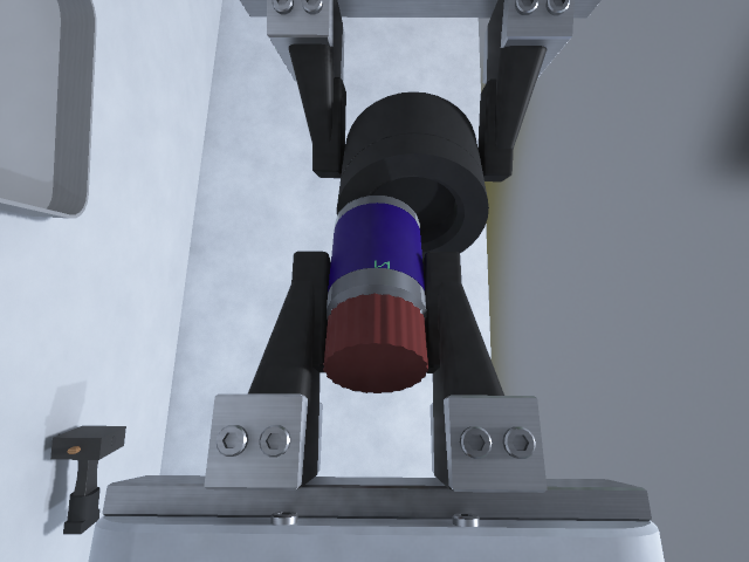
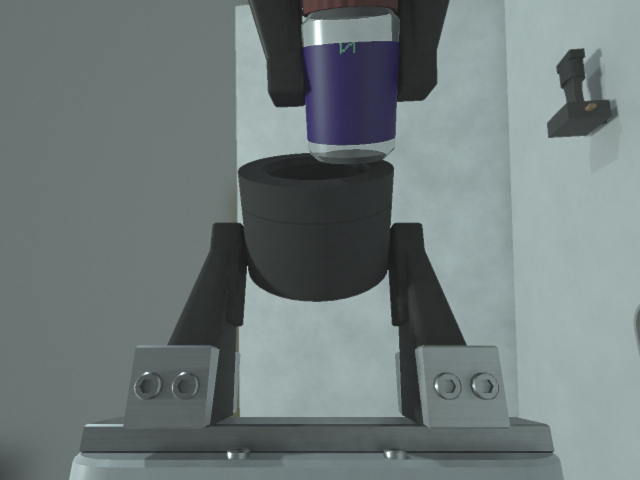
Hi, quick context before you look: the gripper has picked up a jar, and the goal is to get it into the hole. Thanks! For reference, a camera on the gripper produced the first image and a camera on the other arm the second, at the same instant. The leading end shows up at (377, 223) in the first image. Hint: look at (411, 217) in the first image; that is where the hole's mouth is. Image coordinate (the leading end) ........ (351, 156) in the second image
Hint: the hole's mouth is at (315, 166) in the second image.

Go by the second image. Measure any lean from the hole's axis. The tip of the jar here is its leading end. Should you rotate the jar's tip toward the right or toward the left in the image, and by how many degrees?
Toward the left, 2°

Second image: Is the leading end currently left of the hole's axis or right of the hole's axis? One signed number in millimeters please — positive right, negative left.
9.6

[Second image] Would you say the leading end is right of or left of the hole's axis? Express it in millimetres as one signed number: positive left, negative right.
-9.6
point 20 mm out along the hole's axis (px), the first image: (413, 272)
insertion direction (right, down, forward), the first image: [0.04, -0.78, 0.63]
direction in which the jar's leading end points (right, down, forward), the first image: [0.01, -0.77, 0.64]
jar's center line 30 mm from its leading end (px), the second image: (349, 29)
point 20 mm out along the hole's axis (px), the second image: (314, 88)
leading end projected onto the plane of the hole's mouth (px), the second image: (351, 166)
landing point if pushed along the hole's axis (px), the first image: (377, 216)

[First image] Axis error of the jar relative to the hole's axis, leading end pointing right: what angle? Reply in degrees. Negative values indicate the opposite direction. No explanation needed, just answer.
-2

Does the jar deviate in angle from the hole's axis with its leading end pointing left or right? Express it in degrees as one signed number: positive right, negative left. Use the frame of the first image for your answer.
-2
